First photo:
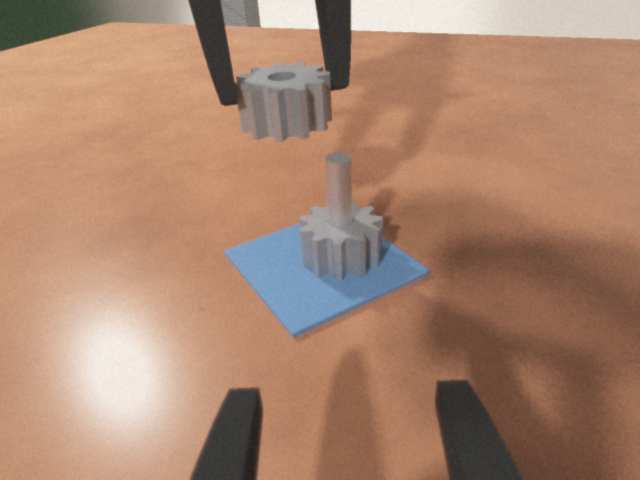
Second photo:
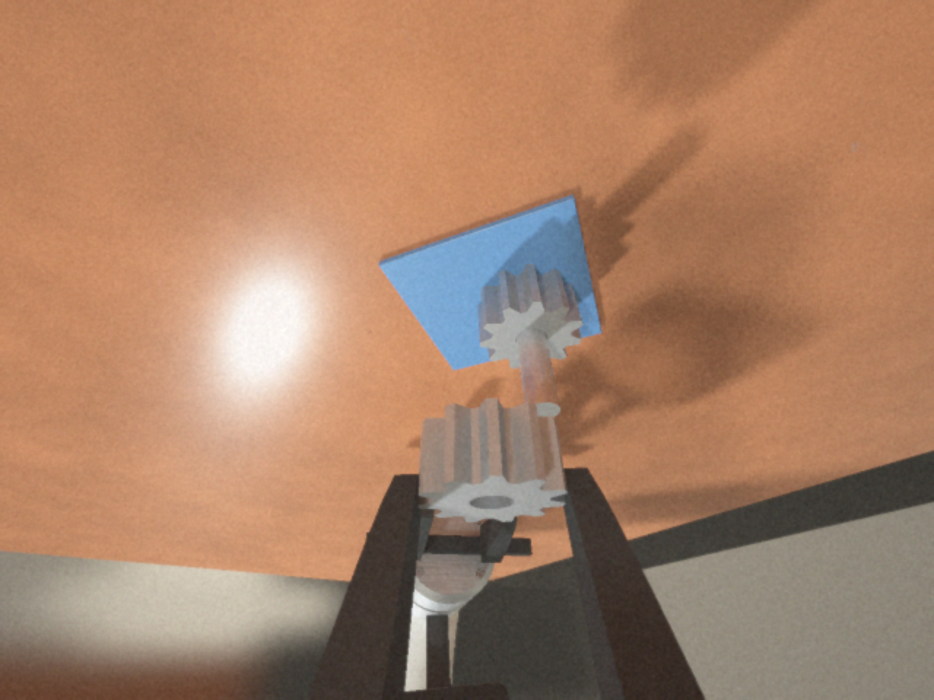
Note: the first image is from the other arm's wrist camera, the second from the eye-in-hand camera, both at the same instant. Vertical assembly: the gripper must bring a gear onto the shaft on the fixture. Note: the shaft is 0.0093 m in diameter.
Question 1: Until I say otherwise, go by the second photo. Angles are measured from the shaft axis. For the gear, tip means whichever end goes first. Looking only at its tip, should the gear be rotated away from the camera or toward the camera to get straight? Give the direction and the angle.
Away from the camera, 2.0°

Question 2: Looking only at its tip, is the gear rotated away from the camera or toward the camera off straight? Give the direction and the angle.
Toward the camera, 2.0°

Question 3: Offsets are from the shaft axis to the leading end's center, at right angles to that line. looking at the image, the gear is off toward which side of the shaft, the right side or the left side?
the left side

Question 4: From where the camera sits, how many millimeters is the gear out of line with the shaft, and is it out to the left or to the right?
14.3 mm, to the left

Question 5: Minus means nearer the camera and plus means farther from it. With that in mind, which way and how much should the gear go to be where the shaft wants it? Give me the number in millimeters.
+12.4 mm

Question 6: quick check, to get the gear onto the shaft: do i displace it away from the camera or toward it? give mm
away from the camera, 12.4 mm
